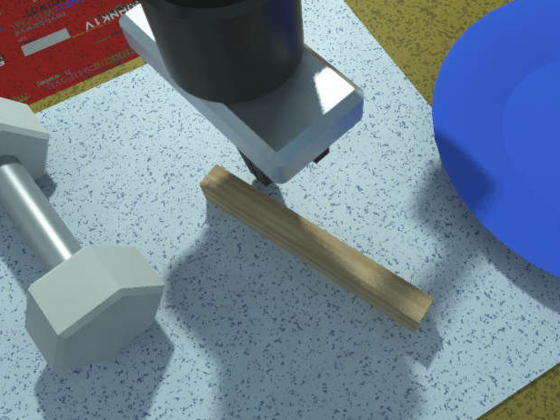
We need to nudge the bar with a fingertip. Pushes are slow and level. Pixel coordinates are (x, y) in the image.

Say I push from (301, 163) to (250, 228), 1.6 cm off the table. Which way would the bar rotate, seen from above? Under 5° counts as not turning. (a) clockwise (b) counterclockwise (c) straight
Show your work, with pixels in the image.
In the image, it goes mostly down.
The center of mass is at (311, 244).
The push's line passes left of the center of mass.
Pushing down, left of the center of mass, turns it counterclockwise.
Answer: b
